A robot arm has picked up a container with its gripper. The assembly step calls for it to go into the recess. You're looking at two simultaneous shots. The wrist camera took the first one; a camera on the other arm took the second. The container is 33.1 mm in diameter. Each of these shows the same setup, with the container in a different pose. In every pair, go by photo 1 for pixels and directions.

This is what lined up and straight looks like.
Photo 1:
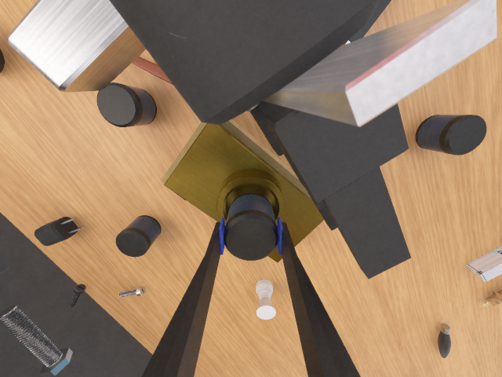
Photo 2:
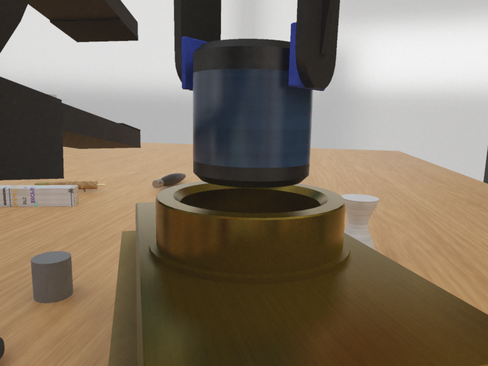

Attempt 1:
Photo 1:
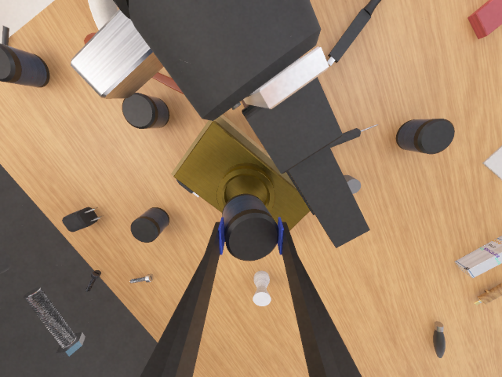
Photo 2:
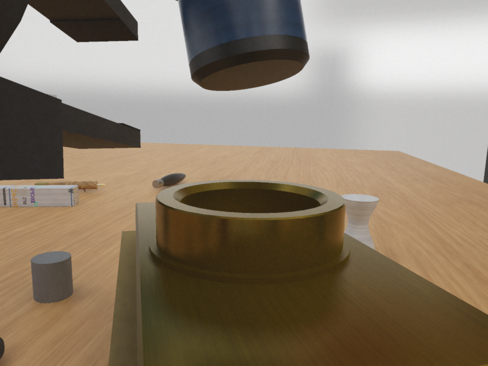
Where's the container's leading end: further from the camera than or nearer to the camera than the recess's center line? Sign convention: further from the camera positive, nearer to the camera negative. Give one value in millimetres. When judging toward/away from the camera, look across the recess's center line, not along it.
+0.2
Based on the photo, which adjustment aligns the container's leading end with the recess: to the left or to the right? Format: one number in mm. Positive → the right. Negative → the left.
-0.9
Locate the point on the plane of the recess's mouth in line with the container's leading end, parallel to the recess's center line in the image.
(246, 197)

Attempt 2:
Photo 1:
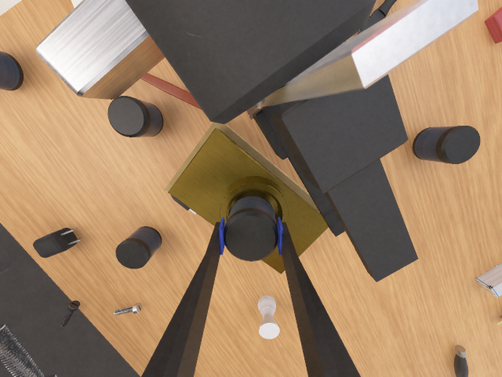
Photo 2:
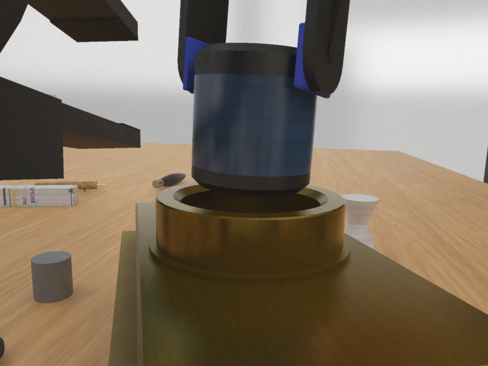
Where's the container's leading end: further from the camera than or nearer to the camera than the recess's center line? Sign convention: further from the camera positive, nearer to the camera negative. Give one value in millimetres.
-2.3
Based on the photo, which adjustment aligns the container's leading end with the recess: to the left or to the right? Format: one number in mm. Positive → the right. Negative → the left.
+1.2
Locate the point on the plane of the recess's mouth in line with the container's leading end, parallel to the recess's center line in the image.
(252, 213)

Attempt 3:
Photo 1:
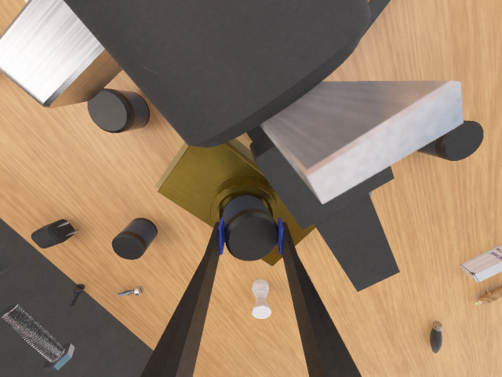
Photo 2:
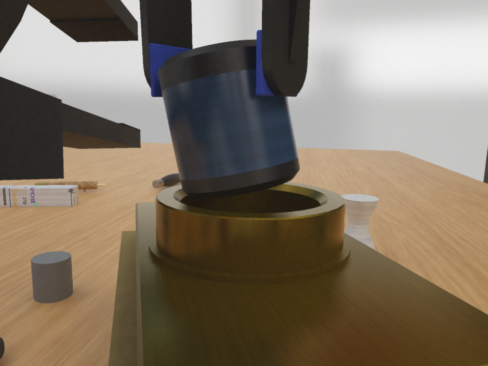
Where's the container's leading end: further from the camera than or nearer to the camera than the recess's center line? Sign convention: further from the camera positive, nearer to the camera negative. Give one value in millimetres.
-4.3
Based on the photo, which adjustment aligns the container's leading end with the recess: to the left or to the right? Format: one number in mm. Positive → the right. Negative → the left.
+0.4
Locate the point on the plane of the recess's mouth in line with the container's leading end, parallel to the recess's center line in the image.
(244, 211)

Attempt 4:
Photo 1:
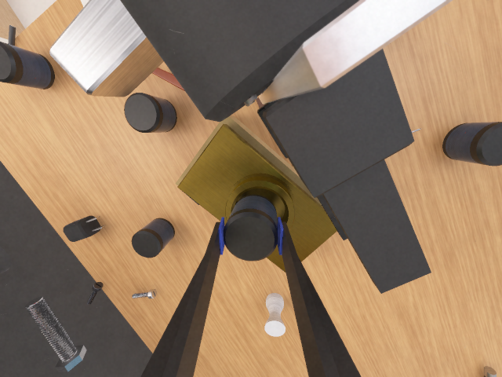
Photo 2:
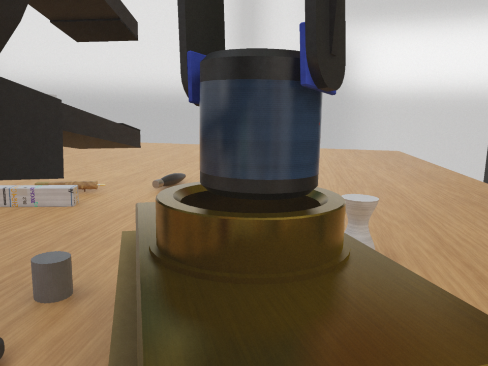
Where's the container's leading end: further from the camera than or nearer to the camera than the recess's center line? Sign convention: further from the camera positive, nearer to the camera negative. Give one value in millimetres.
-0.2
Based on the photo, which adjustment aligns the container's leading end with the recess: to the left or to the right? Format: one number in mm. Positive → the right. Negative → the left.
+3.3
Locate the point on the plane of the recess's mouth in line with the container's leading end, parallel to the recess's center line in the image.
(255, 213)

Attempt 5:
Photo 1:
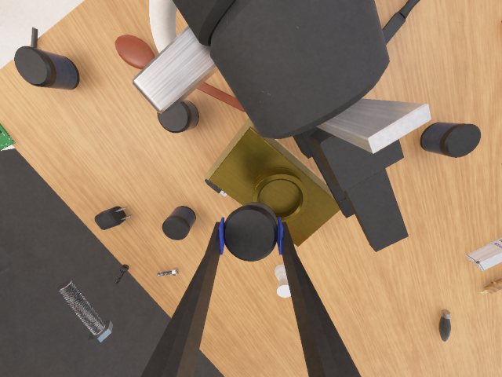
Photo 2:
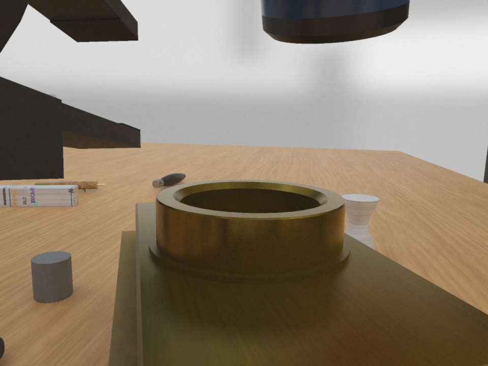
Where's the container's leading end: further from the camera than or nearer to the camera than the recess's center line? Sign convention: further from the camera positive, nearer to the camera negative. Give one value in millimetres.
-3.6
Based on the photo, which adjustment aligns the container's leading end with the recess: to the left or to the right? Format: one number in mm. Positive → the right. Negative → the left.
+22.7
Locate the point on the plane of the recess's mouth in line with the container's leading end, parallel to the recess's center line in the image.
(256, 199)
